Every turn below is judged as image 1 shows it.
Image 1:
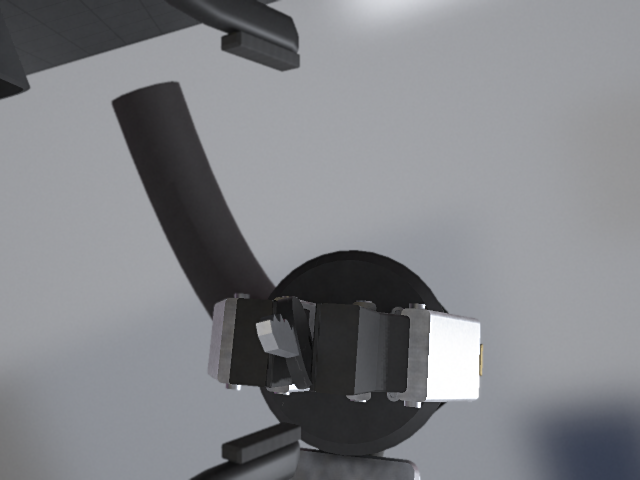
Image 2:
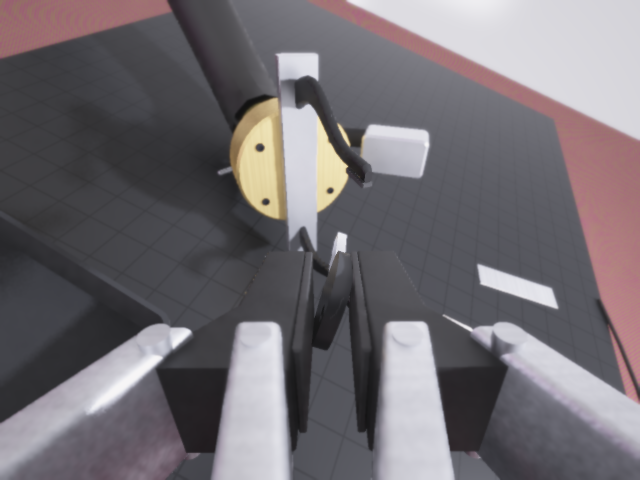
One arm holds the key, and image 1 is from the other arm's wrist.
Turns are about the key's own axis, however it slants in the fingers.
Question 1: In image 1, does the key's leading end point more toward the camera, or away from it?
Toward
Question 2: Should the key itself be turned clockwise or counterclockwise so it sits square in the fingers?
Clockwise
